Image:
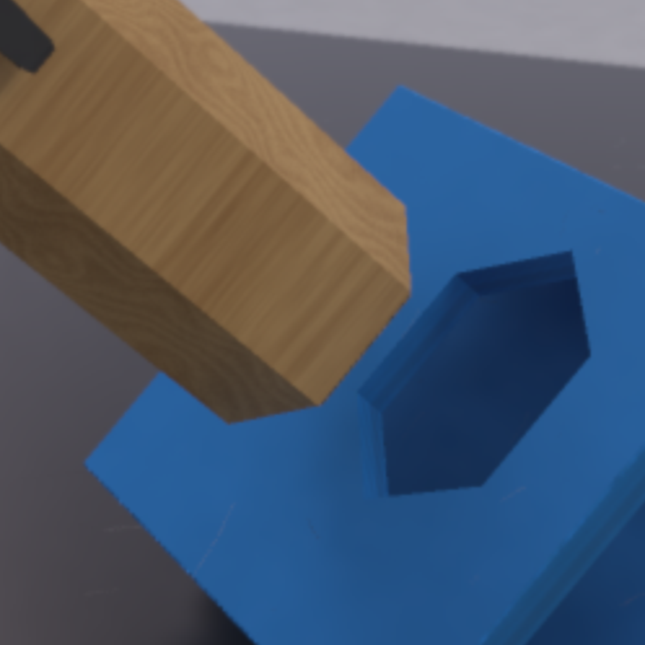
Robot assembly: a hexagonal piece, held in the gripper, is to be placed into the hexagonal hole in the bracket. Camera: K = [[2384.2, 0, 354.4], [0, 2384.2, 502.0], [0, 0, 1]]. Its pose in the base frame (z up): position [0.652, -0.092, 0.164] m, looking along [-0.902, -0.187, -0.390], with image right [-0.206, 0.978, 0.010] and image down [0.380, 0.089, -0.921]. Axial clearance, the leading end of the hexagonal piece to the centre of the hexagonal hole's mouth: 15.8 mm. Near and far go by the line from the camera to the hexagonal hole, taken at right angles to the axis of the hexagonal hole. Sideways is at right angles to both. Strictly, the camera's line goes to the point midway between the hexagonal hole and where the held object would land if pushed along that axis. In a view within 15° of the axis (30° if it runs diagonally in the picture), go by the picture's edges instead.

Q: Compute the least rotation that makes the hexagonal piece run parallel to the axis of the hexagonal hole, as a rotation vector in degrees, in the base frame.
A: [-2, 1, 2]

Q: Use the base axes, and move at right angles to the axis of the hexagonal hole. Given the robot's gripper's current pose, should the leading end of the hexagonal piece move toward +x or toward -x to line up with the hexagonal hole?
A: +x

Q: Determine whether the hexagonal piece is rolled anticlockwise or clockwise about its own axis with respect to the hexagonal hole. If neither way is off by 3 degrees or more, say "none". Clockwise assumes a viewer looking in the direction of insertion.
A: none

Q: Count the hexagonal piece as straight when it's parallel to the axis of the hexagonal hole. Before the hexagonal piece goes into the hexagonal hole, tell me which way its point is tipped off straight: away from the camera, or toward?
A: Toward

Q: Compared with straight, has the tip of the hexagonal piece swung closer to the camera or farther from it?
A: closer

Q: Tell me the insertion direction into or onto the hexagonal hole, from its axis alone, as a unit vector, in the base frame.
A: [-0.43, 0.57, -0.70]

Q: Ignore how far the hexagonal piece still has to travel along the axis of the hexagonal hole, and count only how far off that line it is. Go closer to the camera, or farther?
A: Closer.

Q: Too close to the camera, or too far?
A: Too far.
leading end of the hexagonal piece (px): (321, 319)
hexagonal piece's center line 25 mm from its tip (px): (189, 207)
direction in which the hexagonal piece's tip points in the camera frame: [0.67, 0.54, 0.51]
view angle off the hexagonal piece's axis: 63 degrees
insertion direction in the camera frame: [0.64, 0.53, 0.55]
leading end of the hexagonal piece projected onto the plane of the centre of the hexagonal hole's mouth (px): (395, 384)
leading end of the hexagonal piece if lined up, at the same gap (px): (393, 306)
